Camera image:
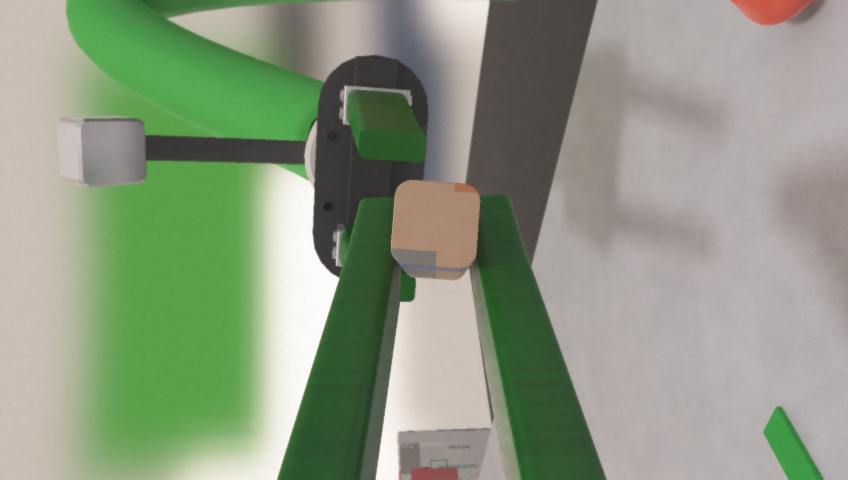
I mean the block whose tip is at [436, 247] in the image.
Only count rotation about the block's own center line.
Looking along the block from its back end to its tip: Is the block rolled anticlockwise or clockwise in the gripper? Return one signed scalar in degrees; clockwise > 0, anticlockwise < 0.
+5

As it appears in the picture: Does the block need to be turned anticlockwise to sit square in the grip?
yes
